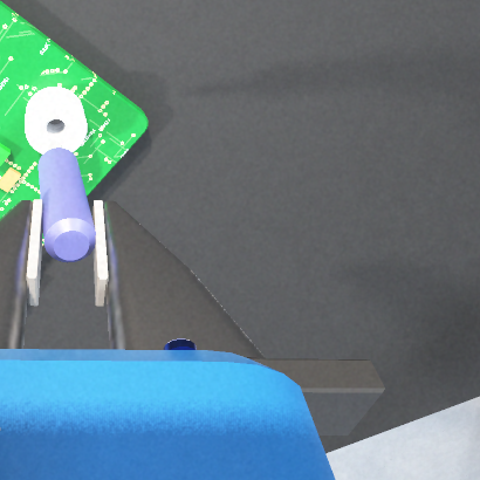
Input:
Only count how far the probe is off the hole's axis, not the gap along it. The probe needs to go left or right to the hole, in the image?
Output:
Right

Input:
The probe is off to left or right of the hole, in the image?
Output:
Left

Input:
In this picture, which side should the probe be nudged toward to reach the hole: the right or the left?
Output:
It should be nudged toward the right.

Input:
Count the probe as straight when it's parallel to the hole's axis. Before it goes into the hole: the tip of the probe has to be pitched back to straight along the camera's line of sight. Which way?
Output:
Toward the lens

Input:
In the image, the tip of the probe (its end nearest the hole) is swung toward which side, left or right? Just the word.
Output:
left
